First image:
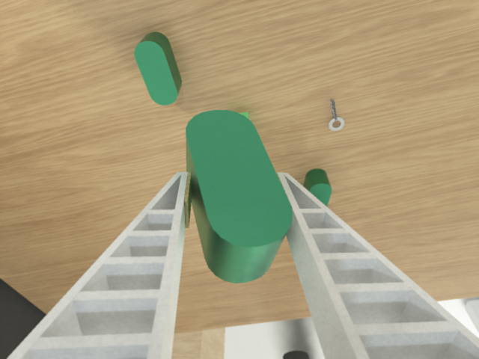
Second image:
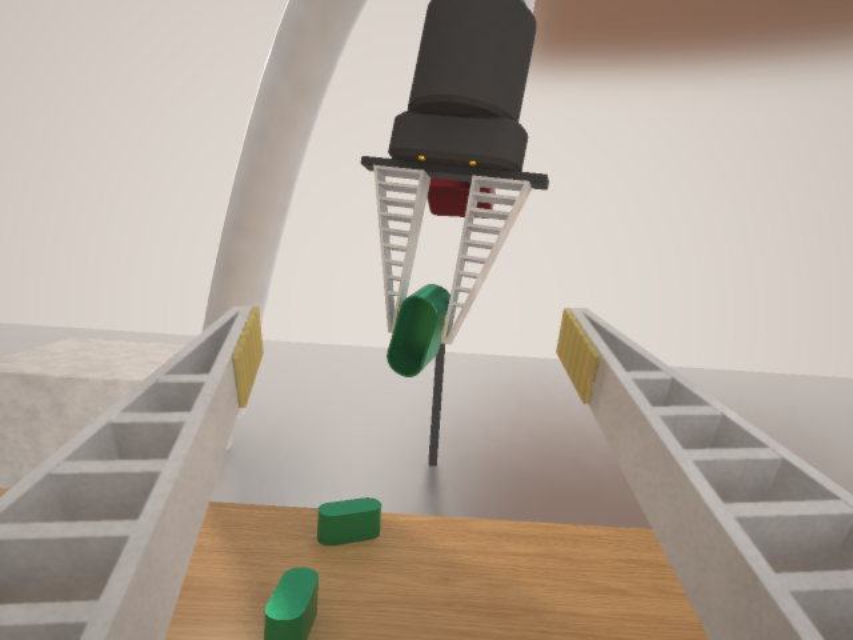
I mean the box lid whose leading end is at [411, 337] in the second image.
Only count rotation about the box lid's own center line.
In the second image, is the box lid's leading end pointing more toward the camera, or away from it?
toward
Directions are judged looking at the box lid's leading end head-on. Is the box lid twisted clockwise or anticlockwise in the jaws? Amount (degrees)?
13° clockwise
